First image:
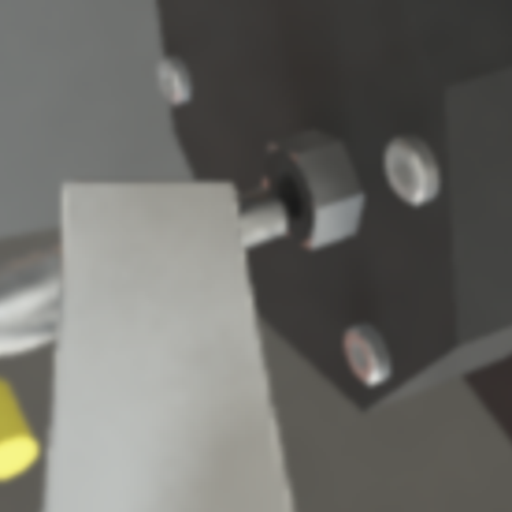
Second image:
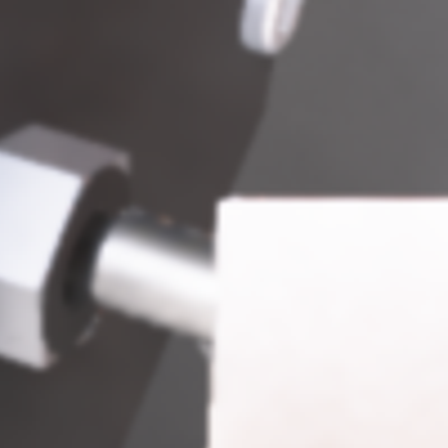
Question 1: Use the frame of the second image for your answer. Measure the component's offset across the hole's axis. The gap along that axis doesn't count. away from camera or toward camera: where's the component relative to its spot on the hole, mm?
toward camera, 1.2 mm
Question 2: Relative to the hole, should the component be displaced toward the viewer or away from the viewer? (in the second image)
Away from the viewer
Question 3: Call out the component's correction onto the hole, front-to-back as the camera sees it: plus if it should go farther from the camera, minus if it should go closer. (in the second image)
+1.2 mm
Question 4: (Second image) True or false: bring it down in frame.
True
